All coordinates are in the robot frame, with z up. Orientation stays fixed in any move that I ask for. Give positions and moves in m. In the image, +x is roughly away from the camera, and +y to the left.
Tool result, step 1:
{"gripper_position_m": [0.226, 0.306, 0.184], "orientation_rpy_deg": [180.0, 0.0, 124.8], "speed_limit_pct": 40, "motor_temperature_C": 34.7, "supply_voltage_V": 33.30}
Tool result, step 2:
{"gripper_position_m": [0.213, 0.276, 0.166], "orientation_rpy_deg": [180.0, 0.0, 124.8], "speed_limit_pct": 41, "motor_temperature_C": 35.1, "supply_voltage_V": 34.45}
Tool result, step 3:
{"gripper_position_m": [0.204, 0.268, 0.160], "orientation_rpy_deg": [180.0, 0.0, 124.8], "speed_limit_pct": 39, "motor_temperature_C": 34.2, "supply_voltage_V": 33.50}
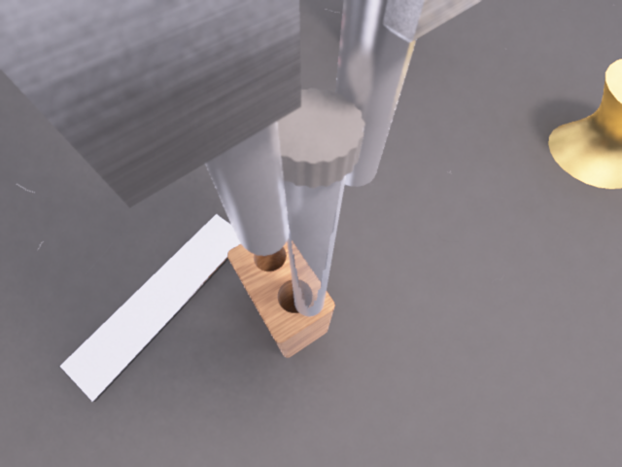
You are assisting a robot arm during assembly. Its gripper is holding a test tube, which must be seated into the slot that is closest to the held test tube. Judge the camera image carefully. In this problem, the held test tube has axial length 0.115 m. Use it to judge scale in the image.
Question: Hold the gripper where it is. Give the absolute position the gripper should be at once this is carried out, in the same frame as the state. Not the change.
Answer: [0.204, 0.268, 0.160]

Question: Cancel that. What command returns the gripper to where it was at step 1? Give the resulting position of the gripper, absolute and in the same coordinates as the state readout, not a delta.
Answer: [0.226, 0.306, 0.184]
